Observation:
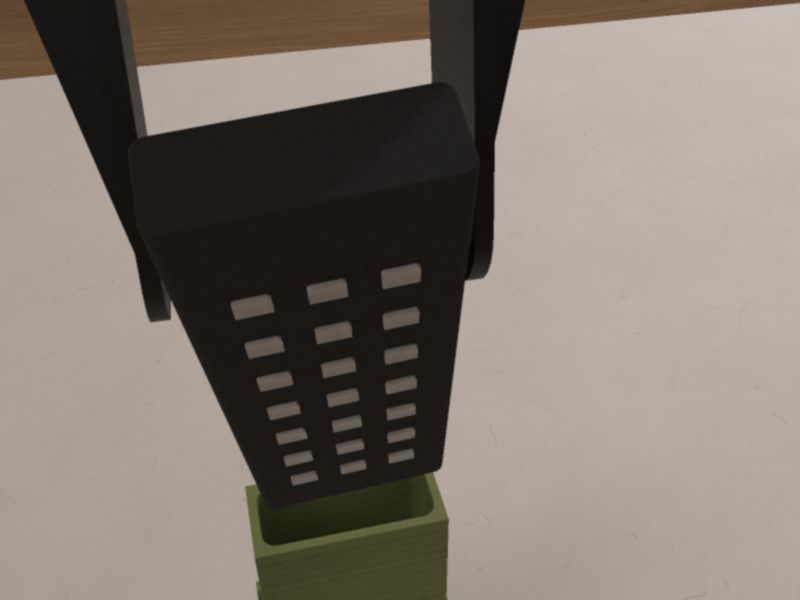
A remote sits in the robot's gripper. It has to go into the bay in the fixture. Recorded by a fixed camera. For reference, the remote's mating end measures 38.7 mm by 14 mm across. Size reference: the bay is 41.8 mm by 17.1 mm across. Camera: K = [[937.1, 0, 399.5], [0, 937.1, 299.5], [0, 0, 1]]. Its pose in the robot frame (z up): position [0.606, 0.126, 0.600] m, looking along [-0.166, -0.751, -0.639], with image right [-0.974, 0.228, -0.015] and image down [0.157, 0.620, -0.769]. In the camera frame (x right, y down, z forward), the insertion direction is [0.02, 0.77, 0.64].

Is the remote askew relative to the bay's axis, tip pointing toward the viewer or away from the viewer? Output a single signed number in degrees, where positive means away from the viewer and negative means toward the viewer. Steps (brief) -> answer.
If it were straight, the remote would be seen about 41° from end-on
It's seen about 19° from end-on
Its top leans 41 - 19 = 22° toward the viewer, so its tip points away from the viewer
So: +22
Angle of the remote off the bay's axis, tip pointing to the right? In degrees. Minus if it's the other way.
+2
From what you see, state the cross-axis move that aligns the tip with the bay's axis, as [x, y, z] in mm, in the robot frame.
[0.6, -10.2, 0.0]
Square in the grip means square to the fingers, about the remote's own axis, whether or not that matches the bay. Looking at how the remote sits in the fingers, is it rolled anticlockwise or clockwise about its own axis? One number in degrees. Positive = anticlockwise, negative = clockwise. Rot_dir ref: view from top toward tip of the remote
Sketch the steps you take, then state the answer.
Across its tip, its midline runs from (260, 479) to (436, 439)
Square in the fingers, that would run from (260, 477) to (437, 442)
So it's rolled about 2° anticlockwise
So: +2
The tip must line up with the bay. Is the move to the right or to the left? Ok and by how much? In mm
Left, 1.8 mm
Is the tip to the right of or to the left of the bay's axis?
Right
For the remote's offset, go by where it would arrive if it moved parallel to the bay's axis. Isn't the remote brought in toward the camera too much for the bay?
Yes
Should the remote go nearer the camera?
No
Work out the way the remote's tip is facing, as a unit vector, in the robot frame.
[-0.07, -0.37, -0.92]
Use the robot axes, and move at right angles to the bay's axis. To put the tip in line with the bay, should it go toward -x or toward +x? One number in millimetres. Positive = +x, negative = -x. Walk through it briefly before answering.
Move to the right ≈ -1.8 mm, along [-0.99, 0.12, 0.00]
Move away from the viewer ≈ 10.1 mm, along [-0.12, -0.99, 0.00]
x: -1.8 × -0.99 + 10.1 × -0.12 = 0.6 mm
So: +0.6
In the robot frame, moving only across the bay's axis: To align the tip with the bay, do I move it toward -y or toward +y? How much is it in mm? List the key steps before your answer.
Move to the right ≈ -1.8 mm, along [-0.99, 0.12, 0.00]
Move away from the viewer ≈ 10.1 mm, along [-0.12, -0.99, 0.00]
y: -1.8 × 0.12 + 10.1 × -0.99 = -10.2 mm
So: -y, 10.2 mm
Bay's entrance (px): (344, 502)
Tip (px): (349, 459)
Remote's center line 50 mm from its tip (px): (335, 365)
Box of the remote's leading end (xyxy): [255, 410, 444, 511]
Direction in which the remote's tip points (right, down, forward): [0.00, 0.47, 0.88]
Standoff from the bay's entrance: 27.1 mm
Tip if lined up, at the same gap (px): (338, 425)
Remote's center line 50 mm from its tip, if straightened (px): (335, 277)
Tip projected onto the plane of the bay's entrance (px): (355, 536)
